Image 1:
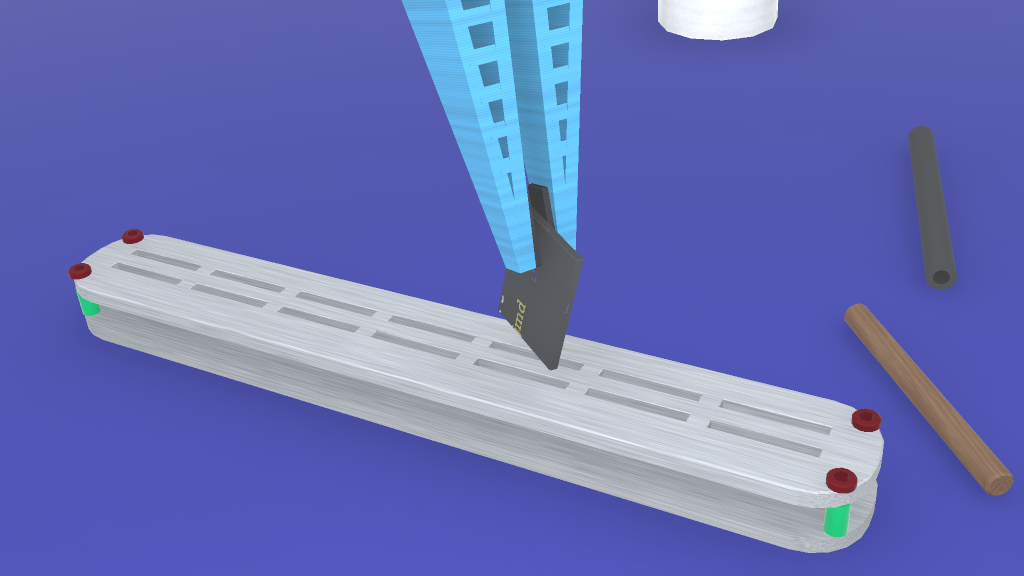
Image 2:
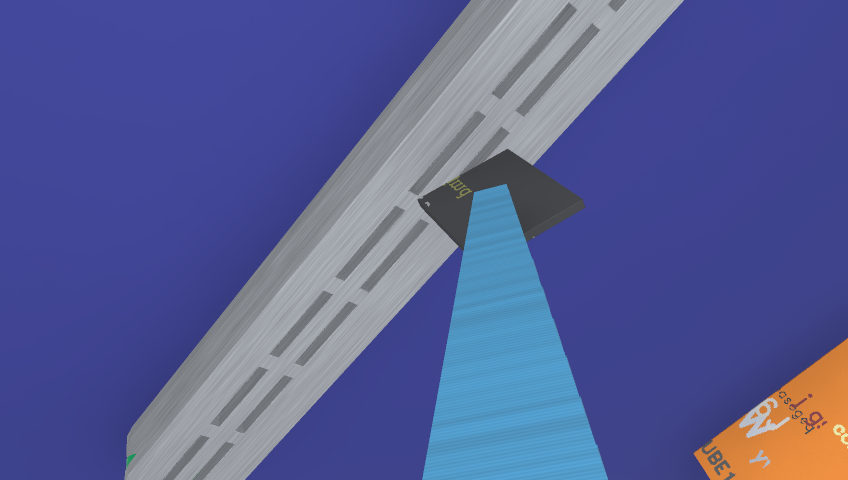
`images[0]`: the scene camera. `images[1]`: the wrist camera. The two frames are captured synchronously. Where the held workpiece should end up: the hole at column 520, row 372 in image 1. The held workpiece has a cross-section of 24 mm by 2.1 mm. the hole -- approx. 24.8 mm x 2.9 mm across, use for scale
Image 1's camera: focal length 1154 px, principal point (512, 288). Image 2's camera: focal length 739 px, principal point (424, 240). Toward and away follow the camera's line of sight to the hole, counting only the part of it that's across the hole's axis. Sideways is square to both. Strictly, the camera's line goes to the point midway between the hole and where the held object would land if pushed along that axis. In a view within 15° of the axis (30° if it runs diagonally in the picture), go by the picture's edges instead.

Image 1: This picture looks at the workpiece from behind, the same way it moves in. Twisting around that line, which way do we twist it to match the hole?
Counterclockwise.
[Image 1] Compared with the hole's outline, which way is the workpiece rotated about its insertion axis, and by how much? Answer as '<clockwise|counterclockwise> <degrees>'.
clockwise 31
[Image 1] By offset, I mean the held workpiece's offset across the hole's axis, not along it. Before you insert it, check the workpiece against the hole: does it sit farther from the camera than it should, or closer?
Farther
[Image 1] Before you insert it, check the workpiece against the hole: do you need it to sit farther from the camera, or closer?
Closer
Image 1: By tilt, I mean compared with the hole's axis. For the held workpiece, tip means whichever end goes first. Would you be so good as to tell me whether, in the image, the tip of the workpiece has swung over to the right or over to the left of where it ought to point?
It has swung 12° over to the left.
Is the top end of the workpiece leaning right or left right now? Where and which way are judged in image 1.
Right
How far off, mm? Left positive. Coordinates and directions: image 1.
-2.0 mm
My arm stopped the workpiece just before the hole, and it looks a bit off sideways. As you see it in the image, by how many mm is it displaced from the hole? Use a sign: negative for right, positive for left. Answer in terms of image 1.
-2.0 mm
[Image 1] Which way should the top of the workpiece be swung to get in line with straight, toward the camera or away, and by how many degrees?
Away from the camera, 5°
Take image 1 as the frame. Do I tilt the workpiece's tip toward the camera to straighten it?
Yes.
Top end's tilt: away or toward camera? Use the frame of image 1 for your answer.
toward
